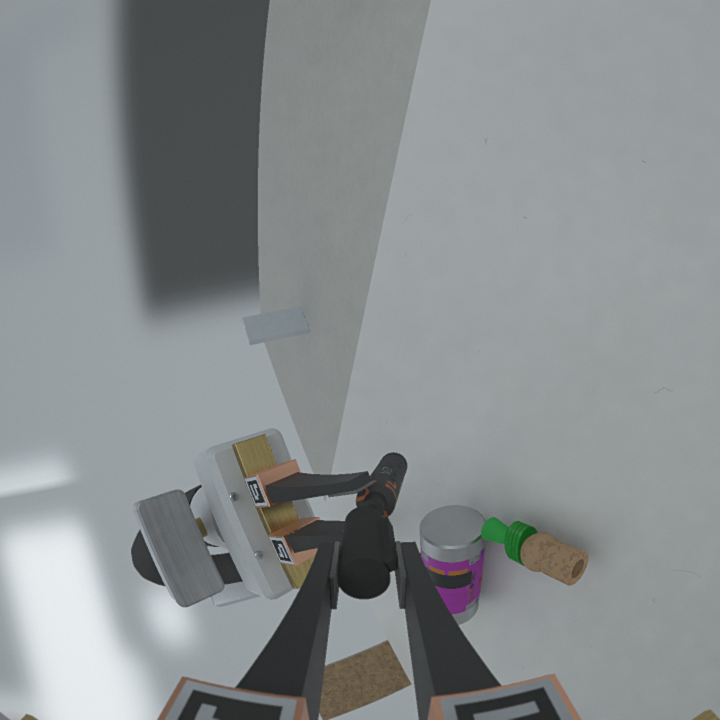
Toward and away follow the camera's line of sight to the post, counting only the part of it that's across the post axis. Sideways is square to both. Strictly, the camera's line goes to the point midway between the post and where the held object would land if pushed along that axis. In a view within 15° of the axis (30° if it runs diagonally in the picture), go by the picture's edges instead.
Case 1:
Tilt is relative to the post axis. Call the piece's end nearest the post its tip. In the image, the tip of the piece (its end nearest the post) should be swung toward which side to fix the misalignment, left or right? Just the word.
right

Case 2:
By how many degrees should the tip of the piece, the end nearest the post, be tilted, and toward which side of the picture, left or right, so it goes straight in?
11° to the right

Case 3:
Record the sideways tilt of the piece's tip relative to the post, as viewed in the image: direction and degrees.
Left, 11°
